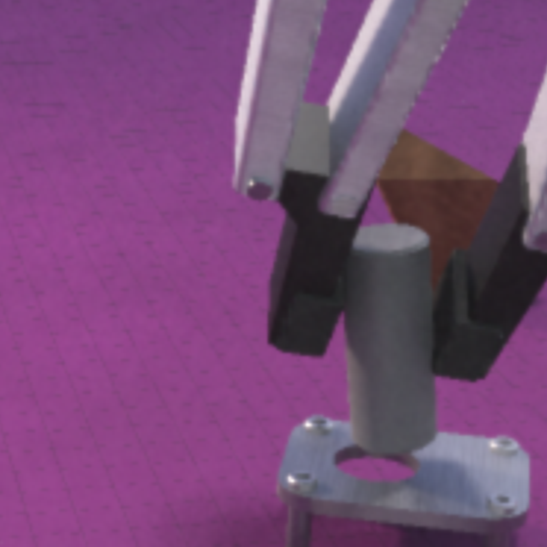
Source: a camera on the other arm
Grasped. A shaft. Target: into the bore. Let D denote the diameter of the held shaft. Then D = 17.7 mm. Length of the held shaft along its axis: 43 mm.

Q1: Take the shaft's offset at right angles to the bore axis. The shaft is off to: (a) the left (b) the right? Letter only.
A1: b

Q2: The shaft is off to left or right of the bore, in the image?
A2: Right

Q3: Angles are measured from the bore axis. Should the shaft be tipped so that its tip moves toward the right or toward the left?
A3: Its tip should move toward the left.
